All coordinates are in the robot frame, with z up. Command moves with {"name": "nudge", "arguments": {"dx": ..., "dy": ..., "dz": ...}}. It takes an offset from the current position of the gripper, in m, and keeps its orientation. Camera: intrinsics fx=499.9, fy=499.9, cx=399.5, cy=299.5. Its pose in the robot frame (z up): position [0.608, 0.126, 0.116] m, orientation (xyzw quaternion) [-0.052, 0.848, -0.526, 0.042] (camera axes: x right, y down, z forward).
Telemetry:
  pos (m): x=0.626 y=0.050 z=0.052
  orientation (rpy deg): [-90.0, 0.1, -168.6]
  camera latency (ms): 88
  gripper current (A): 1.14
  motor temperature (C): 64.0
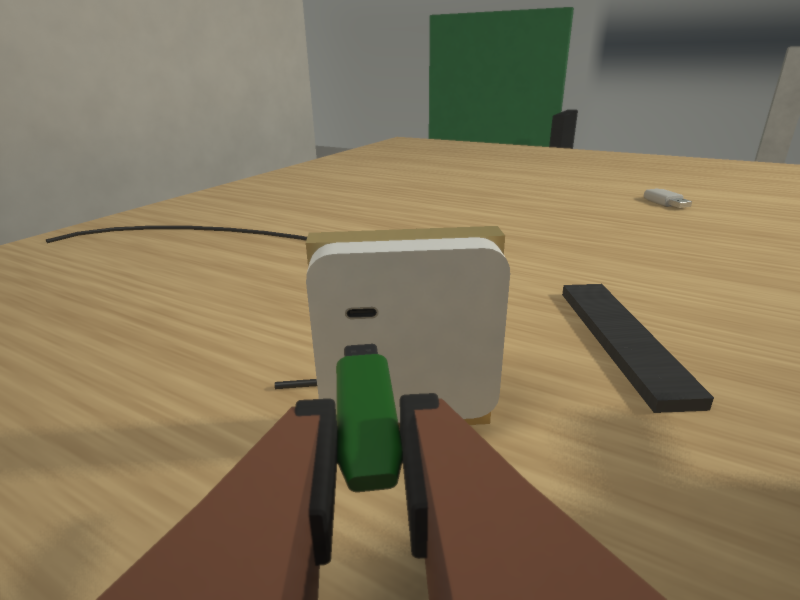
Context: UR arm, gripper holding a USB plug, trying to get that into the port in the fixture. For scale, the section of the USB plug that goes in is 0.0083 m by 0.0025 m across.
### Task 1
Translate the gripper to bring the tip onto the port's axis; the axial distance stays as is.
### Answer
{"name": "nudge", "arguments": {"dx": 0.000, "dy": 0.000, "dz": 0.001}}

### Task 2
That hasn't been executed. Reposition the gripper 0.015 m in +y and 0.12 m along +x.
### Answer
{"name": "nudge", "arguments": {"dx": 0.120, "dy": 0.015, "dz": 0.000}}
